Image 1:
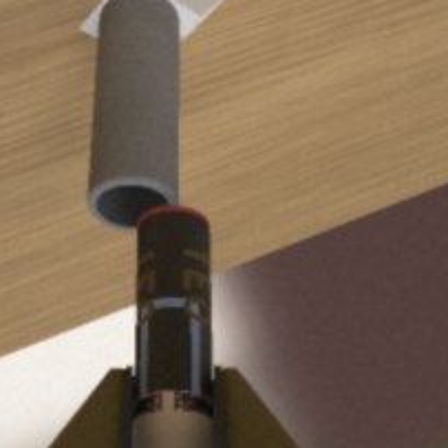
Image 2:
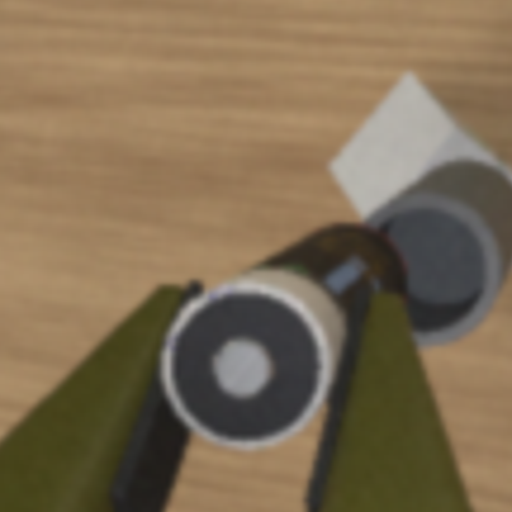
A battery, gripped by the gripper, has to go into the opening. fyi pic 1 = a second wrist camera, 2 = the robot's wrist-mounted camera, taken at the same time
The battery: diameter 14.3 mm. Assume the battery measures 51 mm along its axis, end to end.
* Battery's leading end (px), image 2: [347, 283]
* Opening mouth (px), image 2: [424, 270]
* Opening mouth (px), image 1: [132, 206]
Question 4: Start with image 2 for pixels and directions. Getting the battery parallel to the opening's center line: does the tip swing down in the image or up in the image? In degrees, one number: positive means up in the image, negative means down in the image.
1
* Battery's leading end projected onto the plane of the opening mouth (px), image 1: [173, 204]
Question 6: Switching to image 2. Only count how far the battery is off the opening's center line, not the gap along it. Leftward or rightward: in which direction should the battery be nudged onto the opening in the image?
Rightward
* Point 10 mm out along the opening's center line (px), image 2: [413, 283]
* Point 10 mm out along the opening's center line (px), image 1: [131, 249]
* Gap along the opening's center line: 4.9 mm
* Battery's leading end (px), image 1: [173, 224]
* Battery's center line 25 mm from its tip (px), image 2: [303, 319]
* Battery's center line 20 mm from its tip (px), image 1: [173, 315]
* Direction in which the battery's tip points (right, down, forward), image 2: [-0.01, 0.01, 1.00]
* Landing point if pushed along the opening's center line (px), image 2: [353, 277]
